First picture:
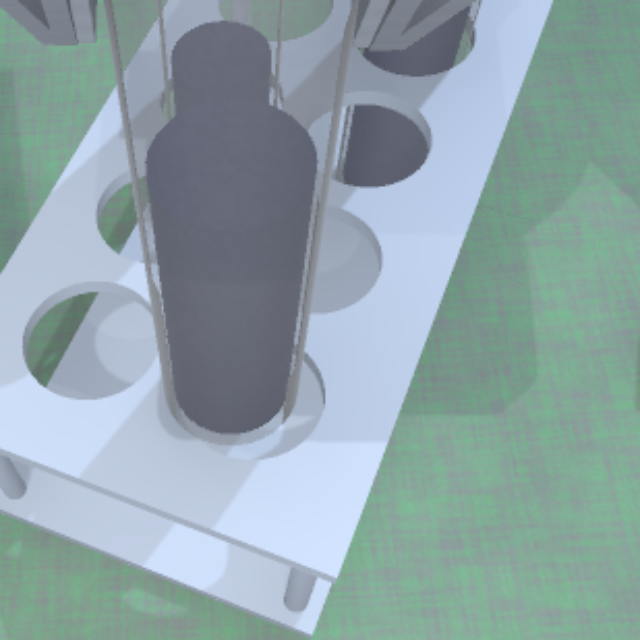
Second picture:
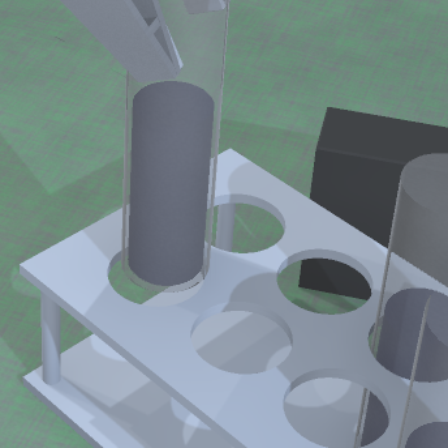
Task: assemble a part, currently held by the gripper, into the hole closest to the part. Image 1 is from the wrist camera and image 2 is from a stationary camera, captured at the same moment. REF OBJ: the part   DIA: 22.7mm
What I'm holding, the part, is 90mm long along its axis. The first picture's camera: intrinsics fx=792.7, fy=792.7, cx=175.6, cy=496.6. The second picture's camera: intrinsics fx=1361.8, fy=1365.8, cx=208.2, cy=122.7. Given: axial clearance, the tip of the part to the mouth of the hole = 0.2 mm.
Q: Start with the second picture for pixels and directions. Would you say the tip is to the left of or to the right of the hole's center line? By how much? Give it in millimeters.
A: Right, 2 mm
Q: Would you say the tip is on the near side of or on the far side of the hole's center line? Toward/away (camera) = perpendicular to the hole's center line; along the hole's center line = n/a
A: Far side
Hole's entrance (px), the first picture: (251, 393)
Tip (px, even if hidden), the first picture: (230, 388)
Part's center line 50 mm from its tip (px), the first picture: (230, 165)
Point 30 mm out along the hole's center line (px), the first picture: (256, 283)
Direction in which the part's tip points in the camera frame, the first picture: [0.06, 0.38, 0.92]
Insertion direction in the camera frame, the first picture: [0.06, 0.38, 0.92]
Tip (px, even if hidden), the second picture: (165, 265)
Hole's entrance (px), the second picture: (156, 272)
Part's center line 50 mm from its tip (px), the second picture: (173, 105)
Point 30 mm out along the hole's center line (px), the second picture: (160, 179)
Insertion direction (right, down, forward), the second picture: [-0.06, 0.81, 0.58]
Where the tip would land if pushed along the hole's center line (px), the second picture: (165, 265)
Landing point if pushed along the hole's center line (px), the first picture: (230, 389)
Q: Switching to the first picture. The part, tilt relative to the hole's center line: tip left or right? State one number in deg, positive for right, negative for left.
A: 0
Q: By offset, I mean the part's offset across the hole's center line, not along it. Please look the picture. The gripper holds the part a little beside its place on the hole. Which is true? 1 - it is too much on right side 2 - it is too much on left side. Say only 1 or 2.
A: 2
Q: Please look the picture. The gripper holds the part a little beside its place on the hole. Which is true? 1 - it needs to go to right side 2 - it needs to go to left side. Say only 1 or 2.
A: 1
